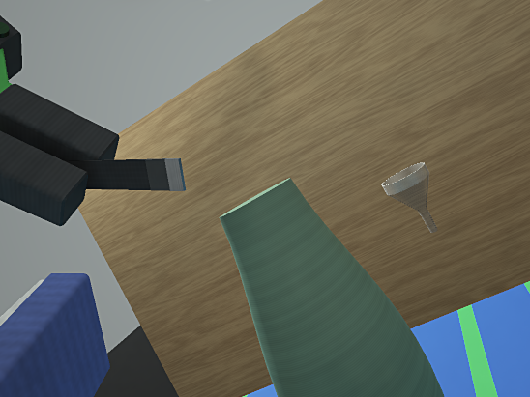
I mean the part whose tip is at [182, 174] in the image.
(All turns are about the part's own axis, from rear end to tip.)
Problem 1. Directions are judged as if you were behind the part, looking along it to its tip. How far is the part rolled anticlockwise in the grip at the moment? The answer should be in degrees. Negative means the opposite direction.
+32
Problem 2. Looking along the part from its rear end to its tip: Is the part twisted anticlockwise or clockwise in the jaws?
anticlockwise
